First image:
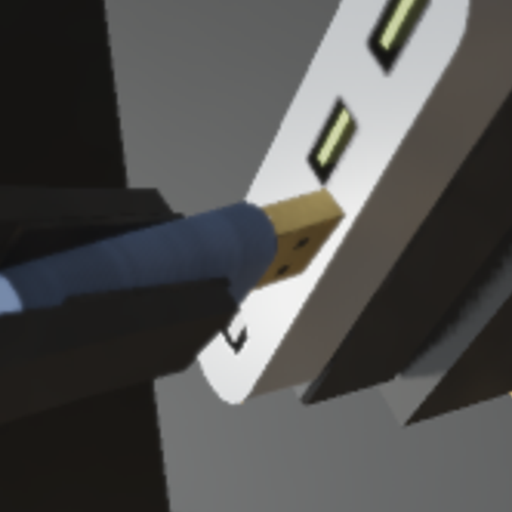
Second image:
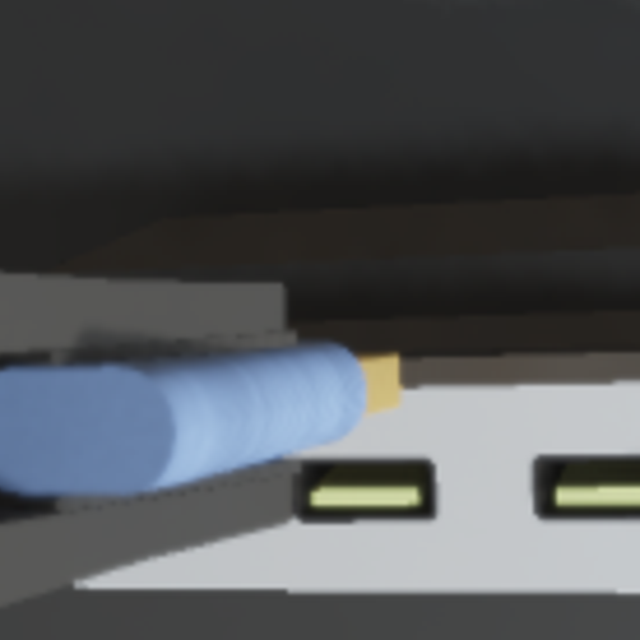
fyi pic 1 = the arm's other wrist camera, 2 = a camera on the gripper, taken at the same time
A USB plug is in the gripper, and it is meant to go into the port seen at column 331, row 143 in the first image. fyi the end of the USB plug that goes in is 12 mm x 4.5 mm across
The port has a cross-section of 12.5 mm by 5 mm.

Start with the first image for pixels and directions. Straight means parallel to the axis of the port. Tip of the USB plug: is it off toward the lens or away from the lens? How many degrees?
Away from the lens, 11°
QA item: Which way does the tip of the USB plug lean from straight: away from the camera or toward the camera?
The tip leans 11° away from the camera.
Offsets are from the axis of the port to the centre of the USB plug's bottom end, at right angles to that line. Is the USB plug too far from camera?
No
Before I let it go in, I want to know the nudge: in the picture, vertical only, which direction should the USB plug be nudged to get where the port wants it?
Up
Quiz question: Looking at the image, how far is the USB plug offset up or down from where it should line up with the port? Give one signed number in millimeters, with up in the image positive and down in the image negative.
-10 mm
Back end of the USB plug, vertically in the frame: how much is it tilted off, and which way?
3°, down
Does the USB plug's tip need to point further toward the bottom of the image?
Yes
